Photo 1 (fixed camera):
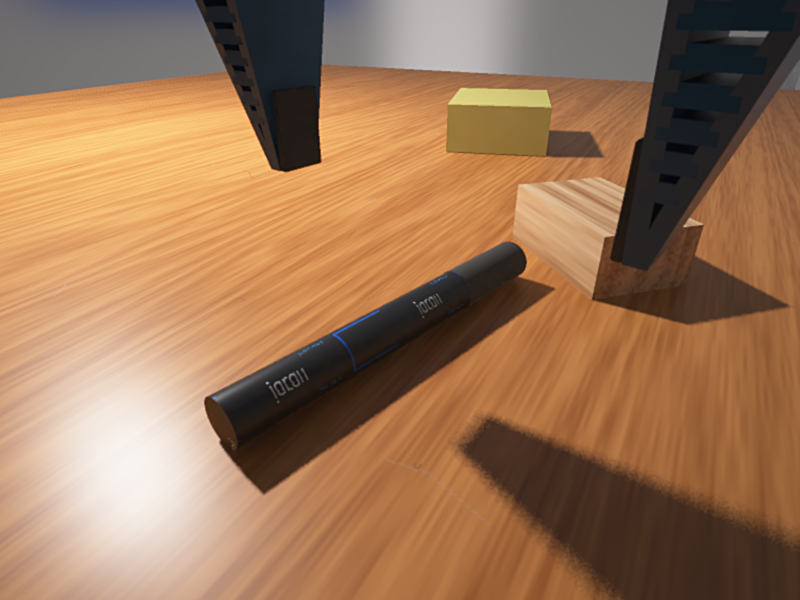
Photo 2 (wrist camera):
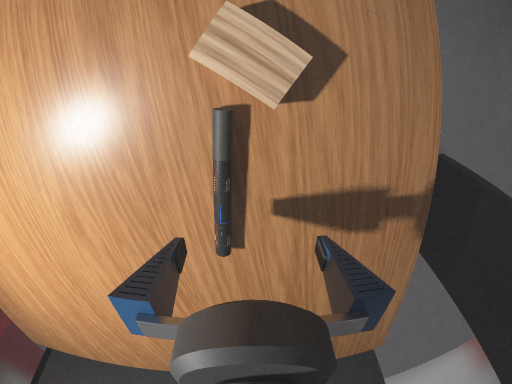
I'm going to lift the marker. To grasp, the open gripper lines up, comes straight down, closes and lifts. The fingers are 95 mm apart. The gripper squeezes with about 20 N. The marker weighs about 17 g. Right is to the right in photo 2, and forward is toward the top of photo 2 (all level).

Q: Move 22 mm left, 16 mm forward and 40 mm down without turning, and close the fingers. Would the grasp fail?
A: Yes.

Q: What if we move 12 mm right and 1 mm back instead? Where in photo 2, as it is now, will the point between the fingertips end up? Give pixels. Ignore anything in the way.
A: [268, 246]

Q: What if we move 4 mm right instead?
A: [256, 245]
